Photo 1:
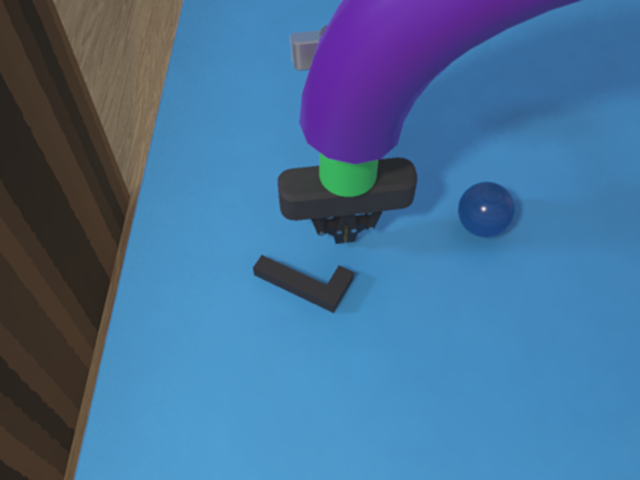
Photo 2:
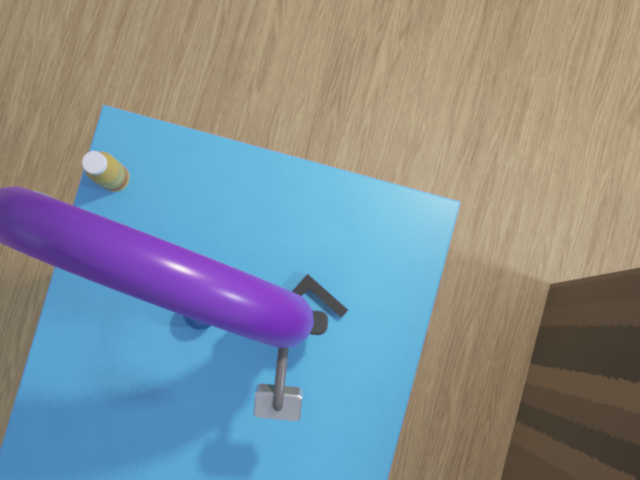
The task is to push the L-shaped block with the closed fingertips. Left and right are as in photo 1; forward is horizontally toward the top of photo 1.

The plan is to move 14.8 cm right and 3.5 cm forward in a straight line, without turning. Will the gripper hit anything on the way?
Yes.
